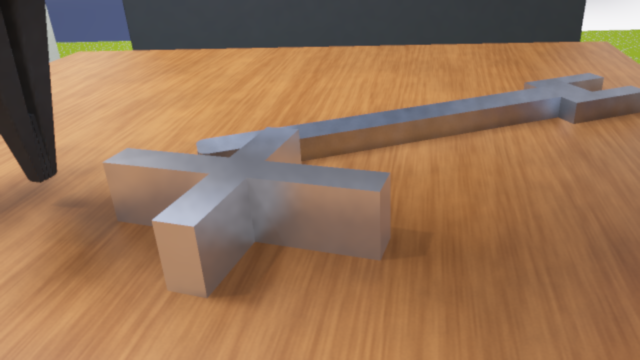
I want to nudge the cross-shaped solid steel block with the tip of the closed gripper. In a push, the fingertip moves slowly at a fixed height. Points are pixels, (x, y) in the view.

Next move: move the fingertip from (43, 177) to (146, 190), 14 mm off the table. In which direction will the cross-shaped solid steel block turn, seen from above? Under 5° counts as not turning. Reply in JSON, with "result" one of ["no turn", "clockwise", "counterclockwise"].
{"result": "no turn"}
